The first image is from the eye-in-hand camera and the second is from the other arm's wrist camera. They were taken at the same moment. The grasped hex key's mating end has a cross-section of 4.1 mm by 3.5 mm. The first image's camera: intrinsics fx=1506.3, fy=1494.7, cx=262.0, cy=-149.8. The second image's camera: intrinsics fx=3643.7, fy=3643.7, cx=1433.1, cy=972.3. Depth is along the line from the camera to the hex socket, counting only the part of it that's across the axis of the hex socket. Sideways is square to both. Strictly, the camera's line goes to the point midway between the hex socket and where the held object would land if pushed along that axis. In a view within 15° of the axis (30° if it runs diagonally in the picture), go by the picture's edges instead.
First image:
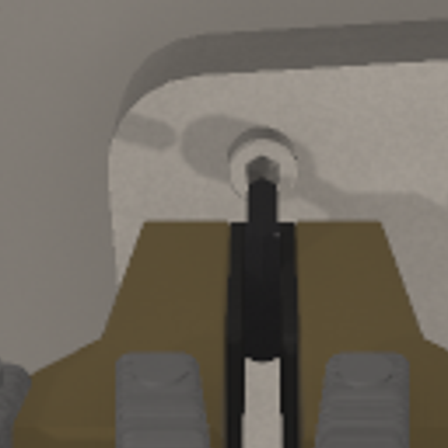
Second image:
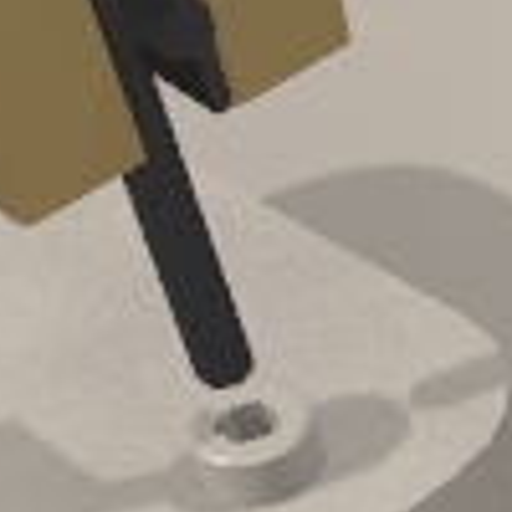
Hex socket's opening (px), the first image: (262, 173)
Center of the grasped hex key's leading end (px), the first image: (262, 191)
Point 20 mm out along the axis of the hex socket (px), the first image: (262, 249)
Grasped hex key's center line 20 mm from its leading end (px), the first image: (262, 271)
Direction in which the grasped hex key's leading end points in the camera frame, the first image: [0.00, -0.21, 0.98]
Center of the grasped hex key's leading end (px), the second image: (226, 373)
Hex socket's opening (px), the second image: (248, 420)
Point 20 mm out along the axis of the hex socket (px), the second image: (163, 184)
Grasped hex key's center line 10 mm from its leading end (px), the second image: (184, 256)
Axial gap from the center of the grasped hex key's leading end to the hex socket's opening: 3.8 mm
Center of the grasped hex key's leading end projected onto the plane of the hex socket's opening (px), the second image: (242, 416)
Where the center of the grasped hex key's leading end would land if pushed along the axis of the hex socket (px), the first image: (262, 178)
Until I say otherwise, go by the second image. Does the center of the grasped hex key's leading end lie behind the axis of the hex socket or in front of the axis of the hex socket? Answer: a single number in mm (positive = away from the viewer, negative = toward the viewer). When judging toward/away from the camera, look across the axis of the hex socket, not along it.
0.6
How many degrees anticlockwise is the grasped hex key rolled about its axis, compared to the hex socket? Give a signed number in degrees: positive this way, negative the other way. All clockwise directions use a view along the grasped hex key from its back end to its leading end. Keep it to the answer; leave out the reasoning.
-4
